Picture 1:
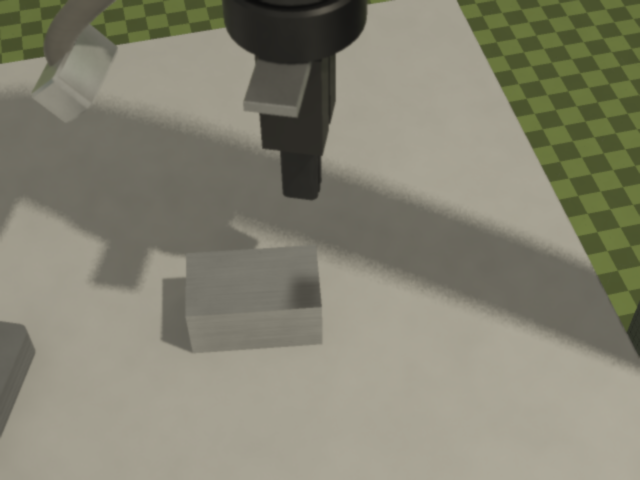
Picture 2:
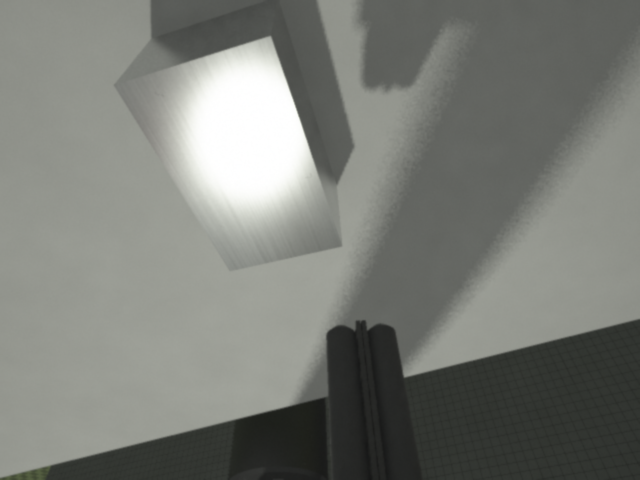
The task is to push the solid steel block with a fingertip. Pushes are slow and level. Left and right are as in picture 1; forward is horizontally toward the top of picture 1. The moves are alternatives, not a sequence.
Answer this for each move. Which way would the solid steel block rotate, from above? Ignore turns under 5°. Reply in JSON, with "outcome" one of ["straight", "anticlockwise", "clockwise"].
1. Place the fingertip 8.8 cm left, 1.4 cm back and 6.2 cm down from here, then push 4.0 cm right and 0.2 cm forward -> {"outcome": "clockwise"}
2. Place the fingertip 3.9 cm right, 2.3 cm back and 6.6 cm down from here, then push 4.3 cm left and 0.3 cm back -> {"outcome": "straight"}
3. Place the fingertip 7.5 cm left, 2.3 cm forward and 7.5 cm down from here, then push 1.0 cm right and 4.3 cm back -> {"outcome": "anticlockwise"}
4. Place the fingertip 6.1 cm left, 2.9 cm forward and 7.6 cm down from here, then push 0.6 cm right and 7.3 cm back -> {"outcome": "anticlockwise"}
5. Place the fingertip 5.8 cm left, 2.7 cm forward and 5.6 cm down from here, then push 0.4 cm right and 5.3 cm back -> {"outcome": "anticlockwise"}
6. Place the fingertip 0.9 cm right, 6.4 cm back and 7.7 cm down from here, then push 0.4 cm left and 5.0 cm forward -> {"outcome": "anticlockwise"}
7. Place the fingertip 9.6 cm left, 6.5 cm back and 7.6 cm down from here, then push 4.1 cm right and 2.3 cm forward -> {"outcome": "straight"}
